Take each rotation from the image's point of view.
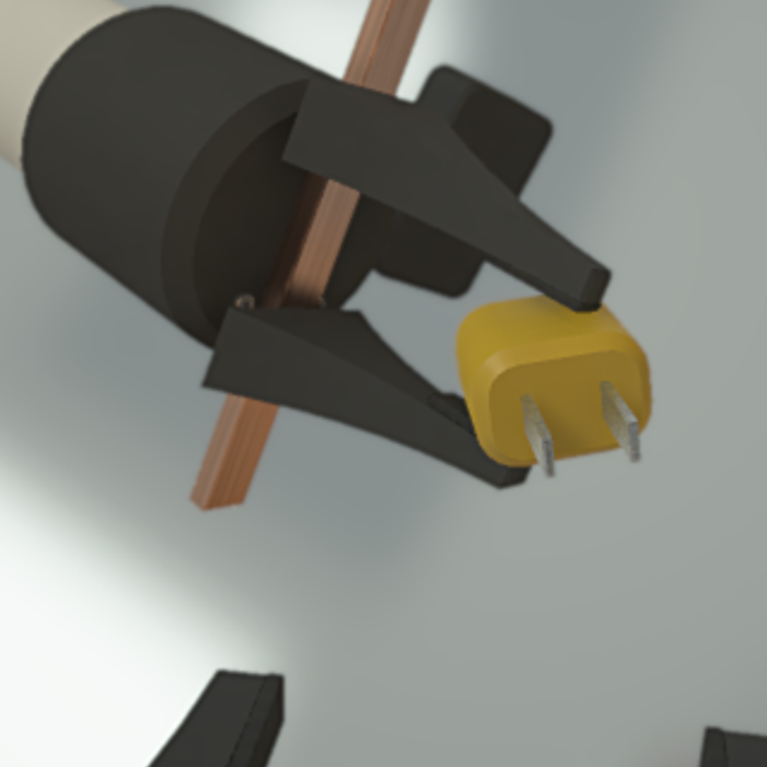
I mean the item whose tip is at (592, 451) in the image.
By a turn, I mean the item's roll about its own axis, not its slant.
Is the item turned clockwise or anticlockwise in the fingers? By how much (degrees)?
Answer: 28° anticlockwise
